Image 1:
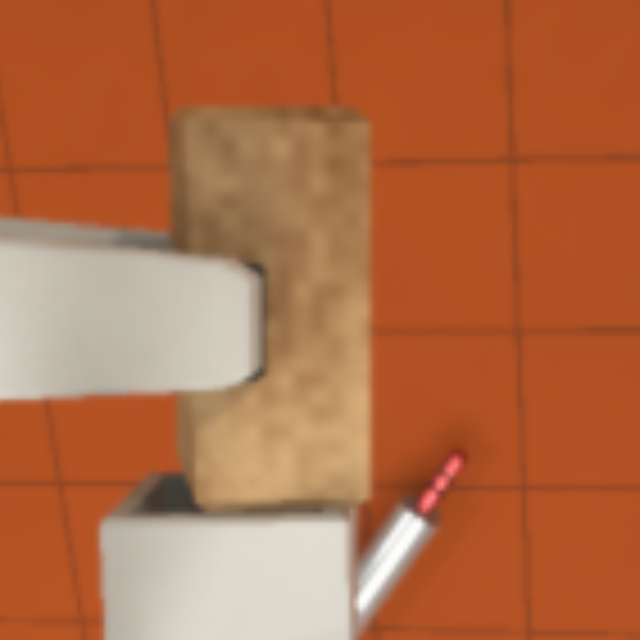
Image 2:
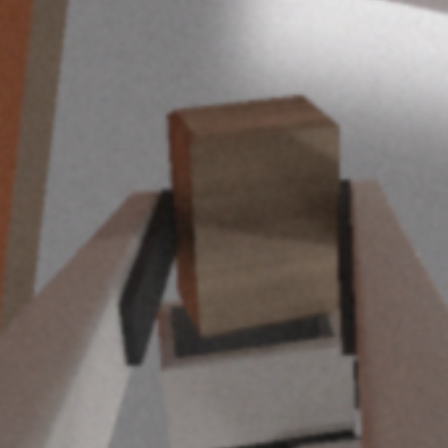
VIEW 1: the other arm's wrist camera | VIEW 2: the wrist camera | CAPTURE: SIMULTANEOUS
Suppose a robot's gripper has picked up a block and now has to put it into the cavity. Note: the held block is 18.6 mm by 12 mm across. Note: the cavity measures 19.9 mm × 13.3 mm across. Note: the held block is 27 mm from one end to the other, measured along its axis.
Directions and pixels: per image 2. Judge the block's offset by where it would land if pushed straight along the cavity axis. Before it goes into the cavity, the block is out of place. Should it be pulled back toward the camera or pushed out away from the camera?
Pulled back
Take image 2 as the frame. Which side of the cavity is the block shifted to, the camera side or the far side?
The far side, 2 mm.
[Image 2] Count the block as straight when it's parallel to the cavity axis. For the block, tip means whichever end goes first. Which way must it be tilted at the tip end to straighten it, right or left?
right
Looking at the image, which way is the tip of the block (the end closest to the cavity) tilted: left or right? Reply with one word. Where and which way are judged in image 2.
left
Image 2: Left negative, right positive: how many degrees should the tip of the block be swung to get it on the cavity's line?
3°
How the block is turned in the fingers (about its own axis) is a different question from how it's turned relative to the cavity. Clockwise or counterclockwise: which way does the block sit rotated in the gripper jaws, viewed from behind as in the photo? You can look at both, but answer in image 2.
Counterclockwise
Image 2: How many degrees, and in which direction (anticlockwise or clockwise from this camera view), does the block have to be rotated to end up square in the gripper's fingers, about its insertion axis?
21°, clockwise
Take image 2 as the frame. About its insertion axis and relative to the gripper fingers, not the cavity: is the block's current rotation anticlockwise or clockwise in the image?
anticlockwise
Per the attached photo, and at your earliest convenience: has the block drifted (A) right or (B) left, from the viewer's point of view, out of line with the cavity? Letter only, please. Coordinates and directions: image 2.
A
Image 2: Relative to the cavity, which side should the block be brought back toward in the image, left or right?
Left
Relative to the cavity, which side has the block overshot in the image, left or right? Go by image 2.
Right
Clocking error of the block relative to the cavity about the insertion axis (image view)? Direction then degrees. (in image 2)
CCW 10 deg
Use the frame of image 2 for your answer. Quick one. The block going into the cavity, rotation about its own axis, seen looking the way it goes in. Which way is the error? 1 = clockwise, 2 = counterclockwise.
2
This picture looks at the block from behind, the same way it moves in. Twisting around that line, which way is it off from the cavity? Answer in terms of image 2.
Counterclockwise.
